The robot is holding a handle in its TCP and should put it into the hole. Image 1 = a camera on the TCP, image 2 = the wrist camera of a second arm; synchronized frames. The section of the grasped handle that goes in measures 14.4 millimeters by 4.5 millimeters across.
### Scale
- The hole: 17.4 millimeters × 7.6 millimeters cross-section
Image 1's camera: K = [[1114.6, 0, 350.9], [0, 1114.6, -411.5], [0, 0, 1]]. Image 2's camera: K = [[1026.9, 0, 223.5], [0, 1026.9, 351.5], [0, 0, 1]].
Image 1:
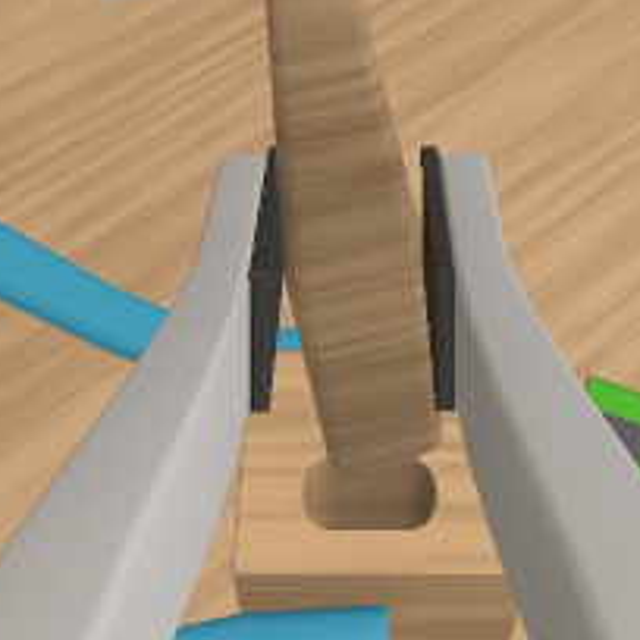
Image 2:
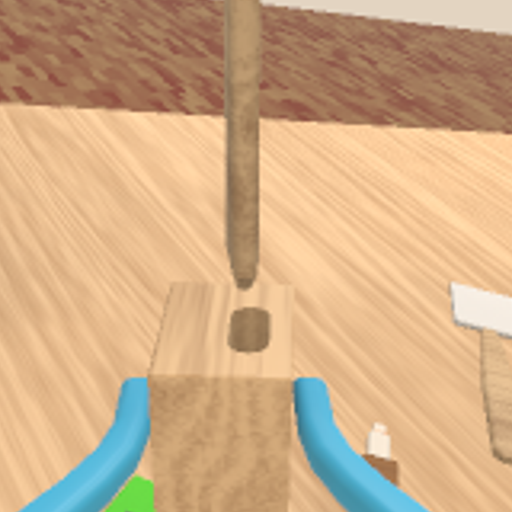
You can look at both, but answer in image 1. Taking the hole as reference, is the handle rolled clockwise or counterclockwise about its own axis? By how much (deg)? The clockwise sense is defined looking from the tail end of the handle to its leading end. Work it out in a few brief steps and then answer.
Across its leading end, its midline runs from (353,460) to (420,443)
Matched to the hole, that would run from (352,452) to (421,451)
So it's rolled about 10° counterclockwise
Answer: counterclockwise, 10 degrees
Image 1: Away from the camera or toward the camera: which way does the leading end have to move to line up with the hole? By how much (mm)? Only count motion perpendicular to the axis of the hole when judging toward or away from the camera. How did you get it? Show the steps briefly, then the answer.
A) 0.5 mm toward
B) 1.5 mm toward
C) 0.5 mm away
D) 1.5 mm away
Image 1: leading end at (386,452), hole at (369,493)
Image 2: leading end at (241,278), hole at (249,329)
Let g be the gap along the axis, d the offset away from image 1's camera, and s the offset to the right in image 1
s ≈ 2.1 mm
In image 1 it looks 4.0 mm out along the axis: 0.28 g + 0.96 d - 0.02 s = 4.0
In image 2 it looks 9.1 mm out along the axis: 0.88 g + 0.04 d + 0.47 s = 9.1
Solving: g = 9.1 mm, d = 1.5 mm
Answer: B
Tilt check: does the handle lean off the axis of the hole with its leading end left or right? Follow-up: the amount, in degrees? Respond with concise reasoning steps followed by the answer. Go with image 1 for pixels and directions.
Leading end at (386,452)
50 mm back along its center line: (356,263)
If it were straight, that would be at (391,261)
The difference has a component of 35.2 px left
At about 10.08 px/mm, that's 35.2 / 10.08 = 3.5 mm
Its tail end leans asin(3.5 / 50) = 4° that way, so its leading end points right
Answer: right, 4 degrees
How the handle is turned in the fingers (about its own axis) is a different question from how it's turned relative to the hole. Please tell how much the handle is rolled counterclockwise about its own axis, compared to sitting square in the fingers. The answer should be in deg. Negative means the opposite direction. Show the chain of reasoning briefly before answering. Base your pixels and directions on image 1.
Across its leading end, its midline runs from (353,460) to (420,443)
Square in the fingers, that would run from (352,452) to (421,451)
So it's rolled about 10° counterclockwise
Answer: 10
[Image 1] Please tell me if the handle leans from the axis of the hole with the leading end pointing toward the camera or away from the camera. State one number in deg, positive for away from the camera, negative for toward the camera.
0
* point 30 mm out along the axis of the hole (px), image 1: (369,398)
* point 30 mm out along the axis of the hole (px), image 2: (250,171)
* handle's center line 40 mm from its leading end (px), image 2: (241,57)
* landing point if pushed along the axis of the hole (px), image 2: (241,323)
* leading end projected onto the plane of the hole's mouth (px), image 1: (386,478)
